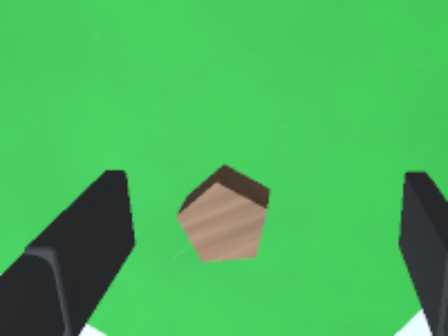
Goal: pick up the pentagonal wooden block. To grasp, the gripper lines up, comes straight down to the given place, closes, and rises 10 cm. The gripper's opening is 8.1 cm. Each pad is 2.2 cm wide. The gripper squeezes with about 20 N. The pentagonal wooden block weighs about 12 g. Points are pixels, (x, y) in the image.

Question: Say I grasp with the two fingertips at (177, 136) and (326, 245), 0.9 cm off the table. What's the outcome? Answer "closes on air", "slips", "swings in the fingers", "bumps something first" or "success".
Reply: success
